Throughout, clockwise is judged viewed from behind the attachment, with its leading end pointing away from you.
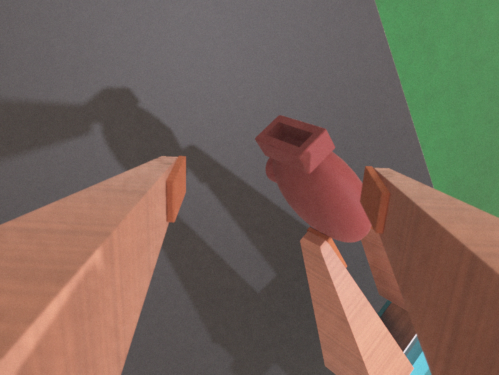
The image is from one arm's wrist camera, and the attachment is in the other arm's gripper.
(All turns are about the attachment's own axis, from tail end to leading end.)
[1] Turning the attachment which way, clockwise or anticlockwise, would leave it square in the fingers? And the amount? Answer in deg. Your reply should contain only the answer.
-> 3° clockwise

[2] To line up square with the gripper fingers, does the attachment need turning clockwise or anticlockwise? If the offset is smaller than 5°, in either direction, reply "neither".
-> neither
